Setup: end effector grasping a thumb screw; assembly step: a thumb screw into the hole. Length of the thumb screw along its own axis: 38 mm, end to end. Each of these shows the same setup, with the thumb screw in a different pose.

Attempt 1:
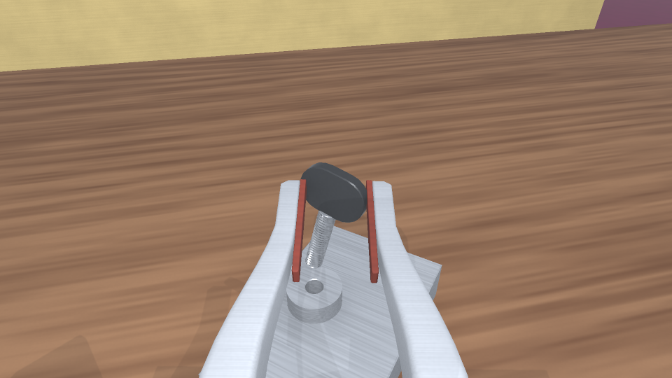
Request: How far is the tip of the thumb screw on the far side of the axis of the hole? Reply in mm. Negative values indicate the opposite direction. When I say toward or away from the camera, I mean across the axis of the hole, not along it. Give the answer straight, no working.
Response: 0.2

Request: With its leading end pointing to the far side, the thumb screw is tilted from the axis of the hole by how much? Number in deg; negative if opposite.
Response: 1
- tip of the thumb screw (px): (313, 262)
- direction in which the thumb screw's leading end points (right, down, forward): [-0.23, 0.77, 0.59]
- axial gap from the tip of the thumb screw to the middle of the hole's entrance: 11.9 mm

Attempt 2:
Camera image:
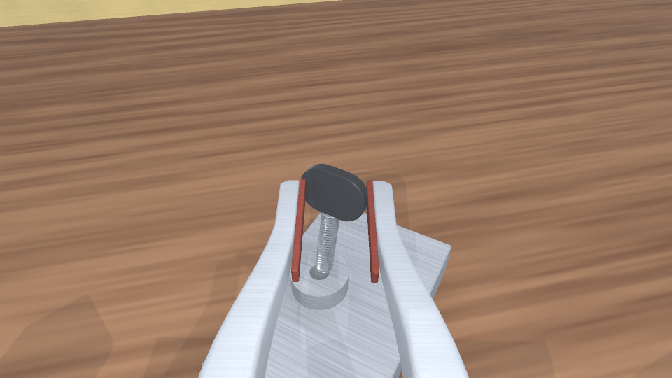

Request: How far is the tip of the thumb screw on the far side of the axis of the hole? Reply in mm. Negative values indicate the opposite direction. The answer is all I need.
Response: -0.2

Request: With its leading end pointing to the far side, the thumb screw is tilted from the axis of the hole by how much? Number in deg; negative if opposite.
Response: -9
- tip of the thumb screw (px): (323, 267)
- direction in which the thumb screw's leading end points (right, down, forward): [-0.11, 0.82, 0.56]
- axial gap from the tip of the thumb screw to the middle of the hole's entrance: 2.6 mm
